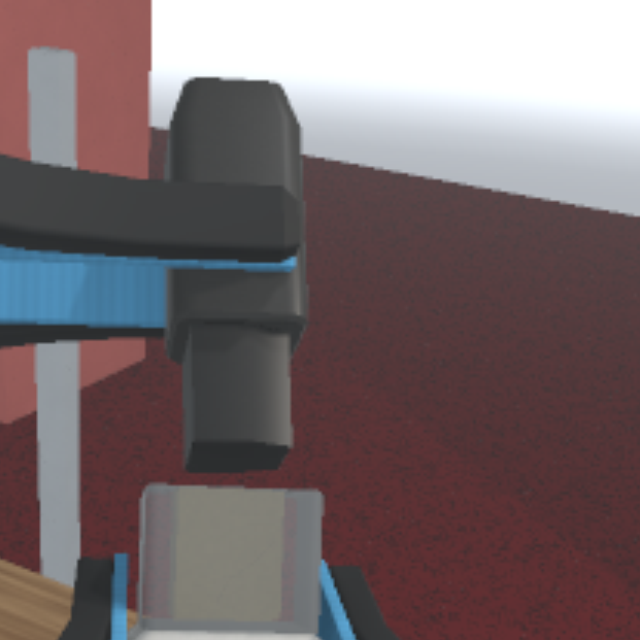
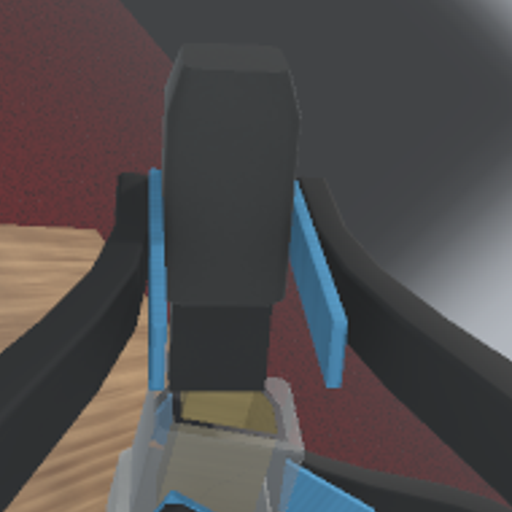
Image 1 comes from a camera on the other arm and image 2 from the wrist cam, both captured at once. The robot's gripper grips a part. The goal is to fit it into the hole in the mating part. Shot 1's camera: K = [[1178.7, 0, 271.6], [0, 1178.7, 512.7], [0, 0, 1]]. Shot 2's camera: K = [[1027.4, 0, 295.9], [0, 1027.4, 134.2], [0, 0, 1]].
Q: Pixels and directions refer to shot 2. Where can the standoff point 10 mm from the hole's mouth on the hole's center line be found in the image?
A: [245, 341]

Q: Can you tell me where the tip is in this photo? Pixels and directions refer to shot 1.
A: [237, 458]

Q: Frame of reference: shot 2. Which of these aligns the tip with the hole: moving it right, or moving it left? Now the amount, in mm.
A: 3.2 mm right

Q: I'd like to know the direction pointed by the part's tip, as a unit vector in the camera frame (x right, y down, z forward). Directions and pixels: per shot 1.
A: [0.03, 0.97, -0.22]

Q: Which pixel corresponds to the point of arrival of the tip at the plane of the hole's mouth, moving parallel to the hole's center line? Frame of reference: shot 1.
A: [236, 493]

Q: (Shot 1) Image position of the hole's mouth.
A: [227, 491]

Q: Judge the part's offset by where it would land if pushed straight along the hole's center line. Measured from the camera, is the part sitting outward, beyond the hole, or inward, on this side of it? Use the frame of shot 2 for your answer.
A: Outward

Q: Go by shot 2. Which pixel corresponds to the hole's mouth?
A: [227, 402]

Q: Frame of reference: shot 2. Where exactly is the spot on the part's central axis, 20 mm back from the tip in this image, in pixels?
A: [222, 242]

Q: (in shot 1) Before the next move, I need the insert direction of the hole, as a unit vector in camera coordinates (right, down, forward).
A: [-0.03, 1.00, -0.03]

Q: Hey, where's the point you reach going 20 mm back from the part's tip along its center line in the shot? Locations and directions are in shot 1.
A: [233, 301]

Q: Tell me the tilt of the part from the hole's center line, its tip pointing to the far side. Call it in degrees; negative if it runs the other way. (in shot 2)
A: +4

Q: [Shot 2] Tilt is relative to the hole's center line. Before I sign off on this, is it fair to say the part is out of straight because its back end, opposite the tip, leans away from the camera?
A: No

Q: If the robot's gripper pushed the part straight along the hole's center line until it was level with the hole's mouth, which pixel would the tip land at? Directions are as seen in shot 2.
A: [207, 393]

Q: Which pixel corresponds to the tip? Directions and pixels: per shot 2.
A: [214, 369]

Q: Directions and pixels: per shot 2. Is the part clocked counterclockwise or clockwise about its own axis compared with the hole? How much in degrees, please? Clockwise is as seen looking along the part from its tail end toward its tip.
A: 1° counterclockwise

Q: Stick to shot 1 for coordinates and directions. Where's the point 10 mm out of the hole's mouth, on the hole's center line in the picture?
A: [230, 405]
